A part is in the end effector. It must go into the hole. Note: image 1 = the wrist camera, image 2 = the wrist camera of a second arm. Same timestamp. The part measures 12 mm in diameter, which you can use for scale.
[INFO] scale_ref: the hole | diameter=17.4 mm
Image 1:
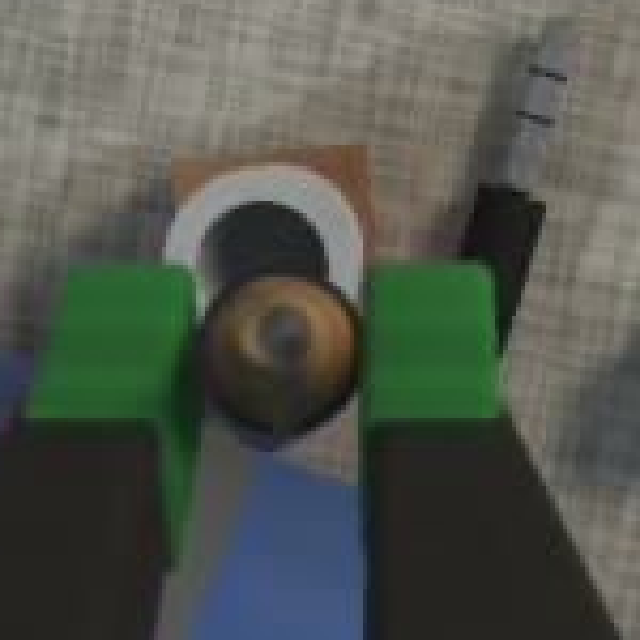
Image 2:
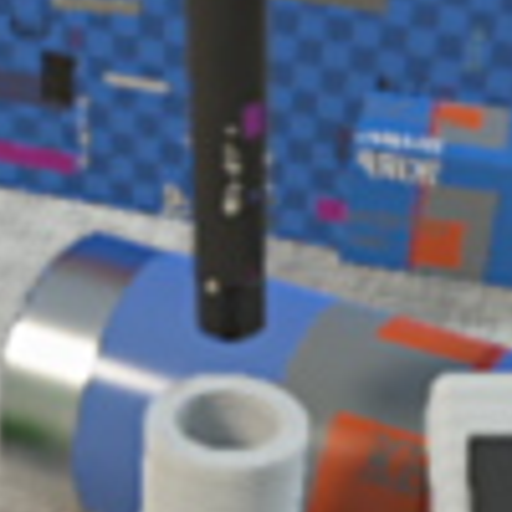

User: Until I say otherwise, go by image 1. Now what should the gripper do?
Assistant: Swing the part's tail end 4° to the left and 10° toward the bottom of the picture, pivoting on its leading end. Shift the part 18 mm toward the top of the picture. Then slide it straight in.
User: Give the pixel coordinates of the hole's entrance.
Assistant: x=262, y=266
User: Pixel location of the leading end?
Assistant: x=268, y=405
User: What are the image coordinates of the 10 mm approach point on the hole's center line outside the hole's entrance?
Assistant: x=257, y=271
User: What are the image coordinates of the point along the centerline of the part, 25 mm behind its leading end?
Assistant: x=270, y=397
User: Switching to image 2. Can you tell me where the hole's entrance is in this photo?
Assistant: x=227, y=419
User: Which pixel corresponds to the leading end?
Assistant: x=230, y=323
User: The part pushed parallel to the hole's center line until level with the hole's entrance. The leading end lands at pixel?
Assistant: x=227, y=360
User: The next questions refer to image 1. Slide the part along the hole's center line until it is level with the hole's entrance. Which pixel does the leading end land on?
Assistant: x=272, y=397
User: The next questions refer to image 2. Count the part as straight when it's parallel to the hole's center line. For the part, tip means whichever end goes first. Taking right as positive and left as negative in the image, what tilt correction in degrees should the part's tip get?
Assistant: -4°
